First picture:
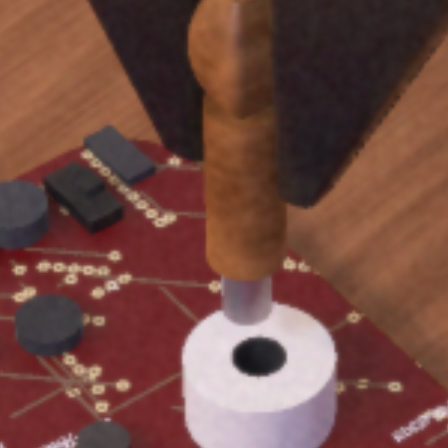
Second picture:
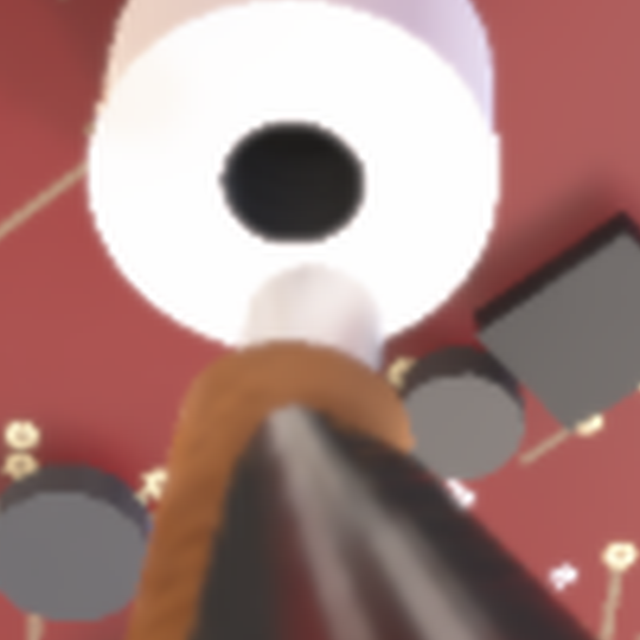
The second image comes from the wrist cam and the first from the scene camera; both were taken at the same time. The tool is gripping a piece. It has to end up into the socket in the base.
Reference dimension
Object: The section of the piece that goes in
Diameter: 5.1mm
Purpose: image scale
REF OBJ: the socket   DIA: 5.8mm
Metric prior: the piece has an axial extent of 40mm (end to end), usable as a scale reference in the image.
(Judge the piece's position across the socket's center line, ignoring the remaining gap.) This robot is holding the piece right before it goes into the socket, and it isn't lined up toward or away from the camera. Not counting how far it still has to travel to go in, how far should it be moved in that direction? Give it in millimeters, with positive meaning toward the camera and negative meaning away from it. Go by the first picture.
-1.0 mm
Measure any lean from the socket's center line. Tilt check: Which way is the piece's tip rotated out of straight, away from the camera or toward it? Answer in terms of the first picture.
The tip is rotated 3° toward the camera.
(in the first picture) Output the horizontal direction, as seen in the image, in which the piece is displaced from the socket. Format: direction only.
left
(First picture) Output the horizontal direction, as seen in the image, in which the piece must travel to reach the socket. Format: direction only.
right
